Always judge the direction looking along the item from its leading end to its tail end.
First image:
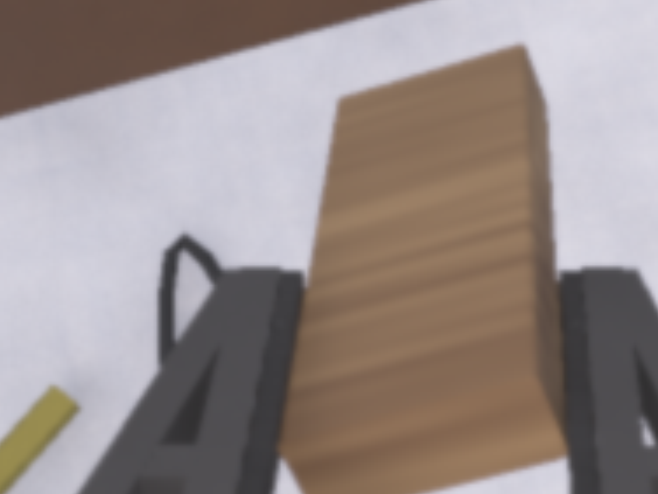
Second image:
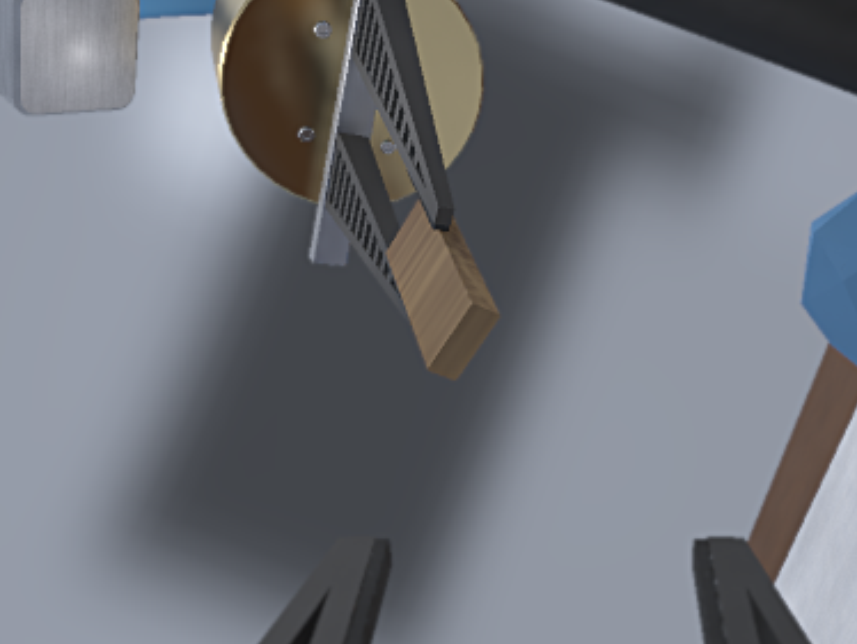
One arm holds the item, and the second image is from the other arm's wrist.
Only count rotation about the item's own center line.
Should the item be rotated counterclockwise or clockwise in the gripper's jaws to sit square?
counterclockwise

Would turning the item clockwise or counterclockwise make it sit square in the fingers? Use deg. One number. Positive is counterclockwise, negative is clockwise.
19
